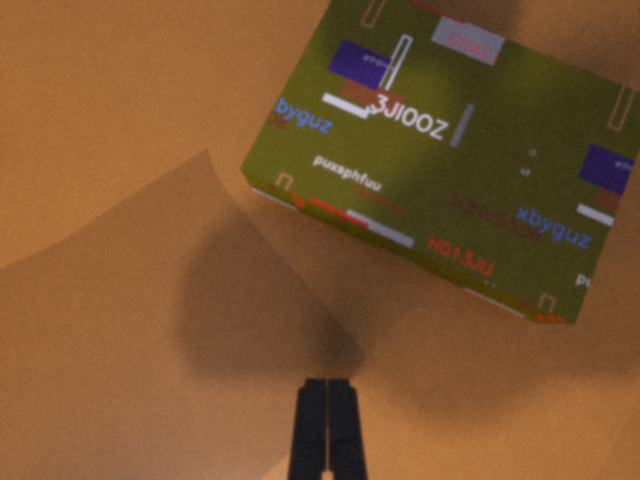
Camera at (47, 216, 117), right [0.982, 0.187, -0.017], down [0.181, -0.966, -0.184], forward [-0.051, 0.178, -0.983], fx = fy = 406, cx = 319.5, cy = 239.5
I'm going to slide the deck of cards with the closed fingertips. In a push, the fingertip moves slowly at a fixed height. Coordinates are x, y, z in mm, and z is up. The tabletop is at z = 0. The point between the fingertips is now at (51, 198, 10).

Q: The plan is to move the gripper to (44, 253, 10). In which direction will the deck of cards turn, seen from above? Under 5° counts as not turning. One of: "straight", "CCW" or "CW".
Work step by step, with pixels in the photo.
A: The push goes from (327, 393) to (338, 178).
In the photo, it goes mostly up.
The center of mass is at (440, 147).
The push's line passes left of the center of mass.
Pushing up, left of the center of mass, turns it clockwise.
Answer: CW

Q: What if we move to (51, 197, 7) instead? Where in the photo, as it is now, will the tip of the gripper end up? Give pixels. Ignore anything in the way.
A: (326, 396)

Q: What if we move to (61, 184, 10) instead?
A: (358, 463)
